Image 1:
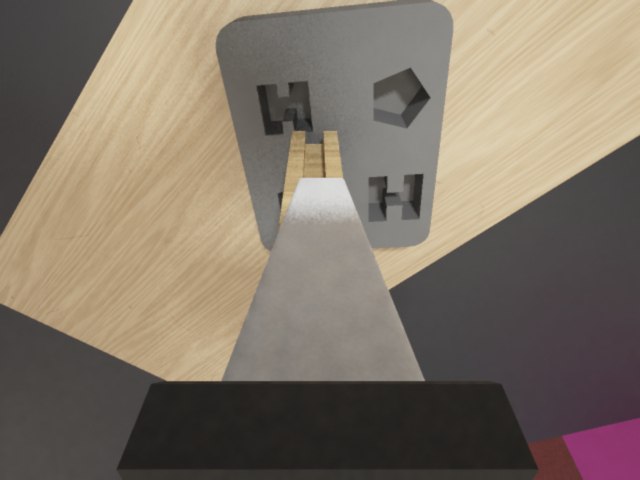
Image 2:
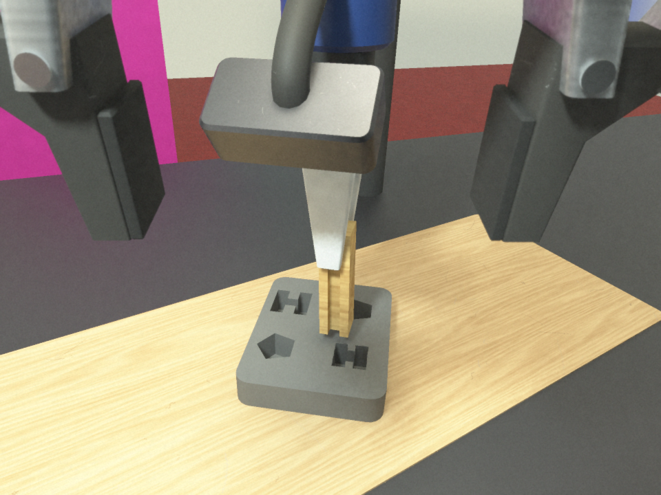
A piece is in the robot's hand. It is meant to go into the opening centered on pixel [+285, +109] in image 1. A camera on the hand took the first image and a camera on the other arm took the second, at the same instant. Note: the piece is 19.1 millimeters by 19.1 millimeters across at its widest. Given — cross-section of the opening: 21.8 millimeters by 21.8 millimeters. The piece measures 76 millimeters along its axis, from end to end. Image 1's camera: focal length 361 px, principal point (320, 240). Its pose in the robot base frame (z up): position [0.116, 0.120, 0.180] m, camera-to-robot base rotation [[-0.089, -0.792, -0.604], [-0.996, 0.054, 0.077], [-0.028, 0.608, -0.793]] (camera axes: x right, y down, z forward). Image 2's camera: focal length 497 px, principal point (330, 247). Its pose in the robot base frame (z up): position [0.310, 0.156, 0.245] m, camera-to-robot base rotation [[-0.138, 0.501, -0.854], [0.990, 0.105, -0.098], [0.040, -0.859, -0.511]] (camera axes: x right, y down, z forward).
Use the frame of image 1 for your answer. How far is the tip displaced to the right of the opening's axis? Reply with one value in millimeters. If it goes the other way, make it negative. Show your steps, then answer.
Tip at (314, 152), opening at (285, 109)
Gap along the axis ≈ 9.2 mm
Pushed straight in, it lands at (315, 144)
Its miss has a component of 35.8 px to the right
Scale that way ≈ 2.23 px/mm
Offset = 35.8 / 2.23 = 16.1 mm
Answer: +16.1
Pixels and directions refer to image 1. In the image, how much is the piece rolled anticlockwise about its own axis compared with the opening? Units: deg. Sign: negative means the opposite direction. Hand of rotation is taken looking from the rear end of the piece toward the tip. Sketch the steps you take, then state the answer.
Across its tip, its midline runs from (293, 152) to (336, 152)
Matched to the opening, that would run from (293, 154) to (336, 150)
So it's rolled about 5° clockwise
Answer: -5
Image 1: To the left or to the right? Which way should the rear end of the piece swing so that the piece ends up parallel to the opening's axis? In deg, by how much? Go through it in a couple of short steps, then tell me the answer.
Tip at (314, 152)
20 mm back along its center line: (314, 172)
If it were straight, that would be at (312, 173)
The difference has a component of 1.8 px to the right
At about 2.5 px/mm, that's 1.8 / 2.5 = 0.7 mm
Its rear end leans asin(0.7 / 20) = 2° that way, so its tip points to the left
Answer: left, 2°
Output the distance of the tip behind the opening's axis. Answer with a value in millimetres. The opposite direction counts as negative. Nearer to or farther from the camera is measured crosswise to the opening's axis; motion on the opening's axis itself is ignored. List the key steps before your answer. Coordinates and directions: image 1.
Image 1: tip at (314, 152), opening at (285, 109)
Image 2: tip at (336, 326), opening at (350, 355)
Let g be the gap along the axis, d the offset away from image 1's camera, and s the offset to the right in image 1
s ≈ 16.1 mm
In image 1 it looks 12.3 mm out along the axis: 0.32 g + 0.94 d - 0.14 s = 12.3
In image 2 it looks 18.5 mm out along the axis: 0.73 g + 0.64 d + 0.24 s = 18.5
Solving: g = 9.2 mm, d = 12.3 mm
Answer: +12.3
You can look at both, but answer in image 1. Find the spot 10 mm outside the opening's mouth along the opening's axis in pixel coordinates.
(283, 117)
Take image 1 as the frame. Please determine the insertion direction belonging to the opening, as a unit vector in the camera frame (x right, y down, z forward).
[0.03, -0.61, 0.79]
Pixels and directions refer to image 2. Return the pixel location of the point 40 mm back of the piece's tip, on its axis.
(337, 276)
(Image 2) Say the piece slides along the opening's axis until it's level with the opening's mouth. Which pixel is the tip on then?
(336, 336)
